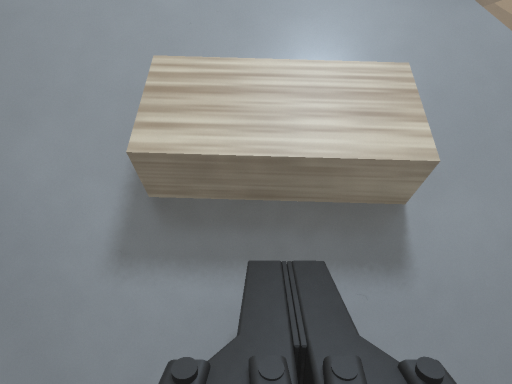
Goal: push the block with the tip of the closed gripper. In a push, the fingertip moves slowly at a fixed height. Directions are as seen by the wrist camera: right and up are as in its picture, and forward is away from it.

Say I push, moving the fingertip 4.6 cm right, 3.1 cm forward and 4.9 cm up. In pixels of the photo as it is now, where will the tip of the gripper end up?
[397, 136]

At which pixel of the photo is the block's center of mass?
[279, 129]

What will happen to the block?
It slides, and turns counterclockwise by about 25° (seen from above).

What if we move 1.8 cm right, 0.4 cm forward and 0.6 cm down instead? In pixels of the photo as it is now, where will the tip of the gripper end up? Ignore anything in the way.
[341, 301]

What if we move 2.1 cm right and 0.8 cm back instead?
[367, 295]

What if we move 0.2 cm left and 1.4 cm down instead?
[278, 333]

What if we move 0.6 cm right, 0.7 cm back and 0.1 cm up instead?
[308, 289]
